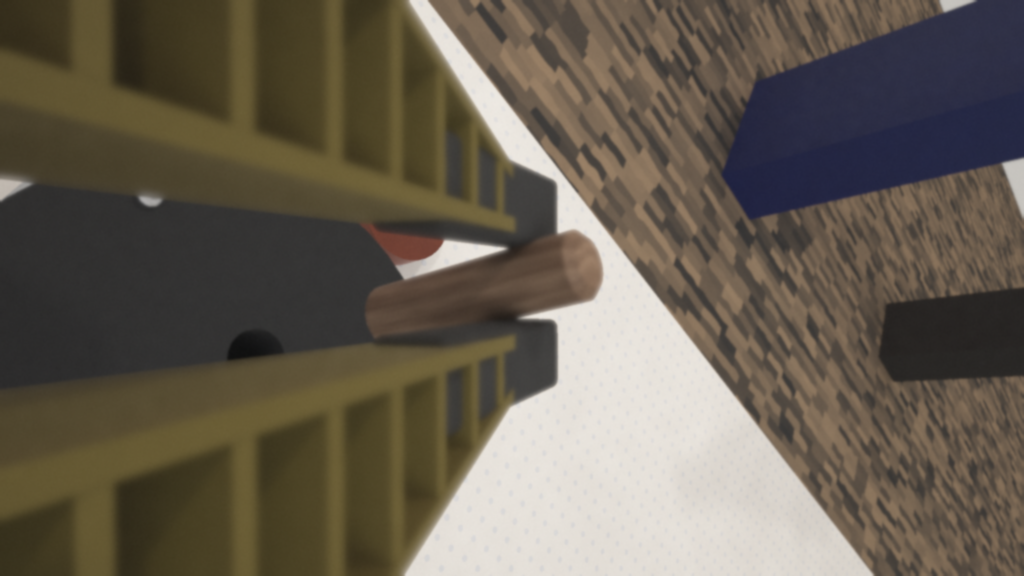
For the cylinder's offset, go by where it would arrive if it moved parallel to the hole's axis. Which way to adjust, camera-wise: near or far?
Near.
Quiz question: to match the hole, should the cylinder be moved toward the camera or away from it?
Toward it
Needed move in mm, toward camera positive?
5.3 mm
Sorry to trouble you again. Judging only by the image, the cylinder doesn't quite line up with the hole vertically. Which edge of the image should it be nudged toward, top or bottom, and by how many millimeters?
Bottom, 2.9 mm
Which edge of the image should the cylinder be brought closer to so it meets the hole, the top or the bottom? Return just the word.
bottom
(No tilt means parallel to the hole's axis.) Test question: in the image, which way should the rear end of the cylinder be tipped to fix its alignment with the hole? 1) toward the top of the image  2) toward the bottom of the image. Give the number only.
2
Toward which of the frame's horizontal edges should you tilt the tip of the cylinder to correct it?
Toward the top edge
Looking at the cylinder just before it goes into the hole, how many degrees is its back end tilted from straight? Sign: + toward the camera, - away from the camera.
-12.5°
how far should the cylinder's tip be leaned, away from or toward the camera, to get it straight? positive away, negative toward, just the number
+12.5°
